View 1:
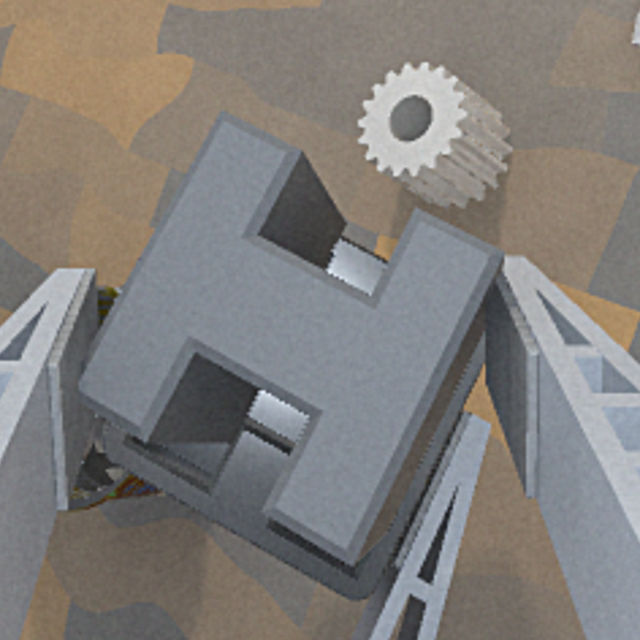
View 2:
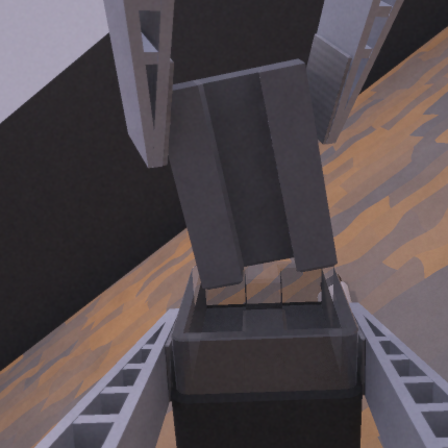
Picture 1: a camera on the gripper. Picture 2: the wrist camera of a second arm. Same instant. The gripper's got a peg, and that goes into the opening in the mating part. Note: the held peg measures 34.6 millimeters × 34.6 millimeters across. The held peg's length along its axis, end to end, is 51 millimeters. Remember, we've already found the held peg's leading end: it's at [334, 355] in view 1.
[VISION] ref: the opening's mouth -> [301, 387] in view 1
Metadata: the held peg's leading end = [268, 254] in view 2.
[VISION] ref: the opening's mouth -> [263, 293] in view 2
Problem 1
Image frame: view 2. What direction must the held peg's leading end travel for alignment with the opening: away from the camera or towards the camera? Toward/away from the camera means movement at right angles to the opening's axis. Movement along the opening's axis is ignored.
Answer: Towards
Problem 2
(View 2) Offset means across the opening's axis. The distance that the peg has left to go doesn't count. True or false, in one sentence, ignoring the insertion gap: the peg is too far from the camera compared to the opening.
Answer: True, it is too far from the camera.
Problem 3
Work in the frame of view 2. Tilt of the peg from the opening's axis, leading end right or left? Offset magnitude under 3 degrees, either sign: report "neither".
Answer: Right
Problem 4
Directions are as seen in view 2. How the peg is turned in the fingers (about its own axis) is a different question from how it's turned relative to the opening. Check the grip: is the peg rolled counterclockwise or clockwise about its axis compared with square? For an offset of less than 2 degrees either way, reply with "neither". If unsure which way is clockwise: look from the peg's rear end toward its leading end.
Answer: Clockwise
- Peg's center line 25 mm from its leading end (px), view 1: [312, 341]
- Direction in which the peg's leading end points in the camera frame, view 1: [0.15, 0.32, 0.94]
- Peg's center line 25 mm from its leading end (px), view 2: [251, 170]
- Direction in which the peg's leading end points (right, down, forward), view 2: [0.19, 0.94, 0.30]
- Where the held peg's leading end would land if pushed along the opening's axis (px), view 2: [269, 282]
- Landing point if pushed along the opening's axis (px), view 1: [332, 353]
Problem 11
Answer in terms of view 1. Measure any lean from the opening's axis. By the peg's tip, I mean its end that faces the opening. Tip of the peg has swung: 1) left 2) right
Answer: 2
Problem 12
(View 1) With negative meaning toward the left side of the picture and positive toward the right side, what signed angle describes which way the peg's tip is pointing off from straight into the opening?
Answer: +8.1°
